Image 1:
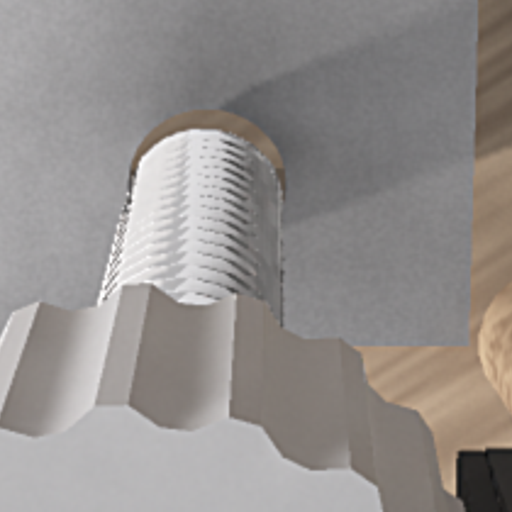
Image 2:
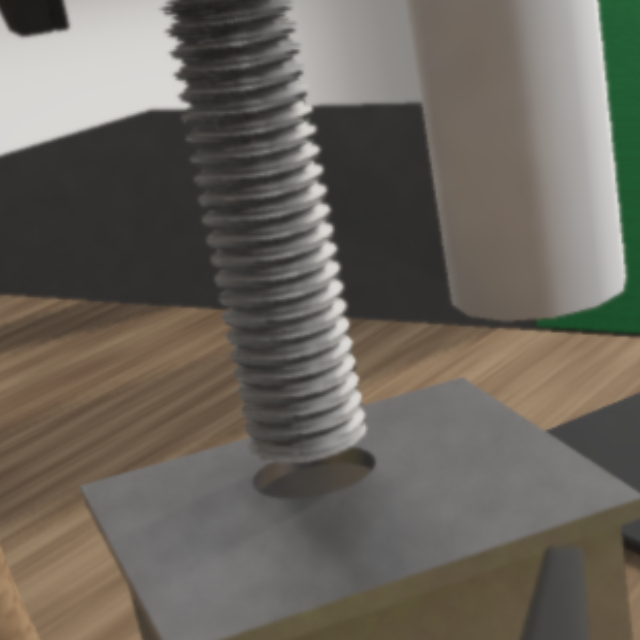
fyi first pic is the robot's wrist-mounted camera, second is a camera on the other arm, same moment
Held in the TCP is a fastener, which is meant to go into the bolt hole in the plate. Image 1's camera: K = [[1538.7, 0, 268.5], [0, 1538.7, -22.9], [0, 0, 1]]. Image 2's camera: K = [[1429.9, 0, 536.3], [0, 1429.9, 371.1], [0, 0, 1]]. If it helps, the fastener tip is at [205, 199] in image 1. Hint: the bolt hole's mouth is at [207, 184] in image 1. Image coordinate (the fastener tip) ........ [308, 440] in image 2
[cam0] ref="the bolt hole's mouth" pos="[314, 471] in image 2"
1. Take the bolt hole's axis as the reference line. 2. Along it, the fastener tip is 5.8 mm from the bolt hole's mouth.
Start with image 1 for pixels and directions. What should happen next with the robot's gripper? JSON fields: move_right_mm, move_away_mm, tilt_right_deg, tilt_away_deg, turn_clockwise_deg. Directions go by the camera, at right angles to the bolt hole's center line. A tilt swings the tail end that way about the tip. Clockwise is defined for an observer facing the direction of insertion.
{"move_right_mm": 0.0, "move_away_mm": 0.2, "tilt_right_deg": 0, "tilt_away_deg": 0, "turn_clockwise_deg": 0}
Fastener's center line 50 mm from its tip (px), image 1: [181, 389]
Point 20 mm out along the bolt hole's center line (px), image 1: [199, 244]
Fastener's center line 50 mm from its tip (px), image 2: [252, 141]
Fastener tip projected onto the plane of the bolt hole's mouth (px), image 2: [314, 471]
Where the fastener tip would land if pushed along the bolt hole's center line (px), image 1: [207, 183]
